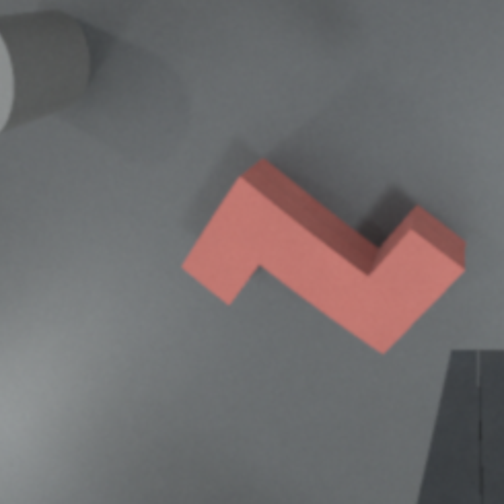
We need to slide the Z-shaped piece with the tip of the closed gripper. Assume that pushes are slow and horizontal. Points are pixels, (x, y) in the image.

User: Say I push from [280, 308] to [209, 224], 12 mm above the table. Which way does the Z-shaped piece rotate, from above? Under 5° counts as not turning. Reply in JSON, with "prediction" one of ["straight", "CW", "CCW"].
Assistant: {"prediction": "CW"}
